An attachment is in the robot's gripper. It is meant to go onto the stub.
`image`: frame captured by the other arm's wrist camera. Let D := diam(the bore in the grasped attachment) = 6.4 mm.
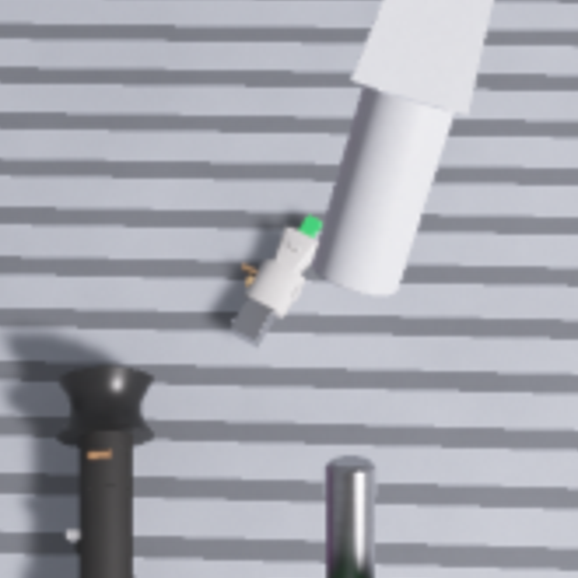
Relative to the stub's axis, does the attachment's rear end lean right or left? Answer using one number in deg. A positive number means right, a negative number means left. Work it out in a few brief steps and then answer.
Leading end at x=353, y=278
30 mm back along its center line: x=432, y=20
If it were straight, that would be at x=353, y=10
The difference has a component of 77.2 px right
At about 9.18 px/mm, that's 77.2 / 9.18 = 8.4 mm
Its rear end leans asin(8.4 / 30) = 16° that way, so its leading end points left
So: +16
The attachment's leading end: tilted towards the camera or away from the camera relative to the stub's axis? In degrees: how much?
away, 11°
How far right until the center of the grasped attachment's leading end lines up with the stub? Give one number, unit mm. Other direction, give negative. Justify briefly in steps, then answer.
Leading end at x=353, y=278, stub at x=350, y=461
Gap along the axis ≈ 21.1 mm
Pushed straight on, it lands at x=353, y=455
Its miss has a component of 3.1 px right
Scale that way ≈ 8.5 px/mm
Offset = 3.1 / 8.5 = 0.4 mm
So: -0.4
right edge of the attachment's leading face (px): x=396, y=290
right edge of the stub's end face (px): x=370, y=461
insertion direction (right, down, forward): [0.00, 0.99, 0.16]
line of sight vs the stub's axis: 74°
